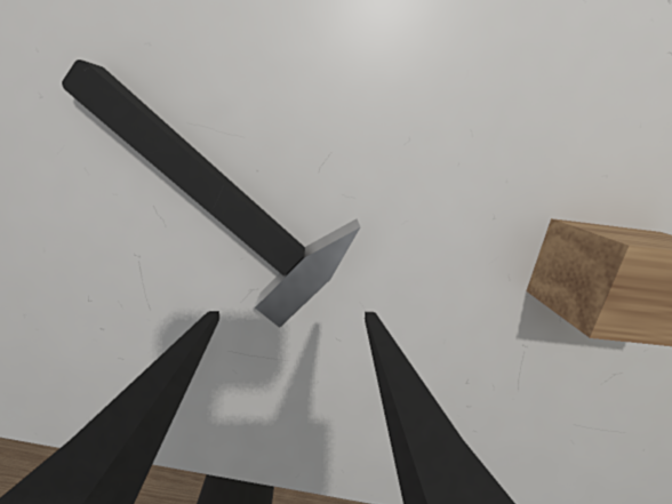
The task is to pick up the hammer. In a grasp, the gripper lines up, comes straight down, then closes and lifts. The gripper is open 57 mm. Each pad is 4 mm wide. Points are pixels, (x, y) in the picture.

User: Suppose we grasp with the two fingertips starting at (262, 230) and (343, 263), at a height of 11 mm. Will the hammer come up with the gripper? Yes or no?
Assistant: No
